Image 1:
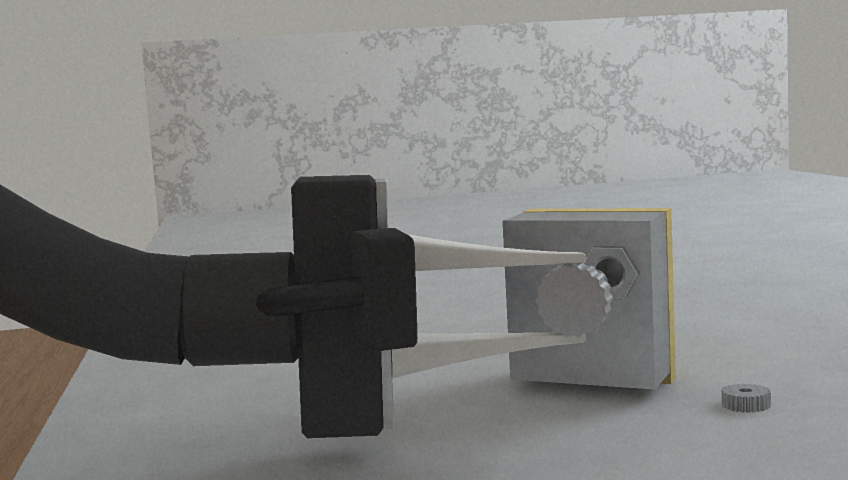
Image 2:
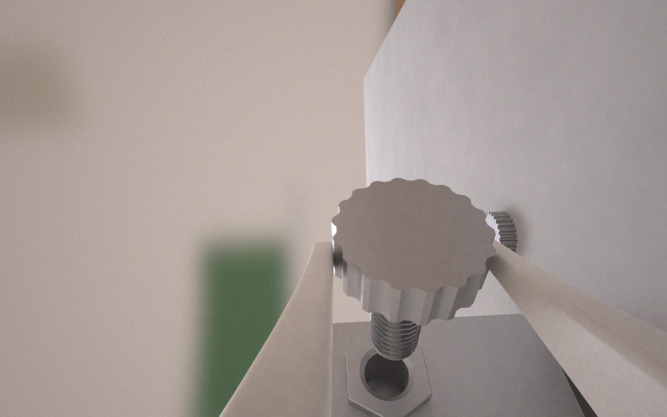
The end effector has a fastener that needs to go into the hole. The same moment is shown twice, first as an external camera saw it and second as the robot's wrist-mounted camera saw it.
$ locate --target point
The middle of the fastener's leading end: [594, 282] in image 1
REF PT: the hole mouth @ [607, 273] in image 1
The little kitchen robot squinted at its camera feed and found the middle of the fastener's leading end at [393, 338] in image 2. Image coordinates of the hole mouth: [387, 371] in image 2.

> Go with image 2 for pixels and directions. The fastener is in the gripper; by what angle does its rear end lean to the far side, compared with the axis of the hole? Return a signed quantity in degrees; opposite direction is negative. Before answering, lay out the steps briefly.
If it were straight, the fastener would be seen about 27° from end-on
It's seen about 30° from end-on
Its rear end leans 30 - 27 = 3° to the far side, so its tip points to the near side
=> 3
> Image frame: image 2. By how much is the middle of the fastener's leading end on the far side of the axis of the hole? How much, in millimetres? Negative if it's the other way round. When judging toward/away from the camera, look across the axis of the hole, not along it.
0.0
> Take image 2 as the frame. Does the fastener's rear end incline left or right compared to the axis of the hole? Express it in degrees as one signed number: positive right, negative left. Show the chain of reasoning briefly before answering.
Tip at [393, 338]
50 mm back along its center line: [410, 231]
If it were straight, that would be at [412, 239]
The difference has a component of 3.1 px left
At about 4.27 px/mm, that's 3.1 / 4.27 = 0.7 mm
Its rear end leans asin(0.7 / 50) = 1° that way, so its tip points right
=> -1
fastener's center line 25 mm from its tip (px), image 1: [583, 291]
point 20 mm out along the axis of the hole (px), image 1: [598, 280]
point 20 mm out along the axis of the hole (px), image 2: [391, 348]
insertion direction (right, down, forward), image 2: [0.02, 0.72, 0.70]
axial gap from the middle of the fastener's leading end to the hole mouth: 27.0 mm
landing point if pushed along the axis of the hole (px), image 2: [386, 371]
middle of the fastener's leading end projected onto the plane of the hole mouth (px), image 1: [607, 273]
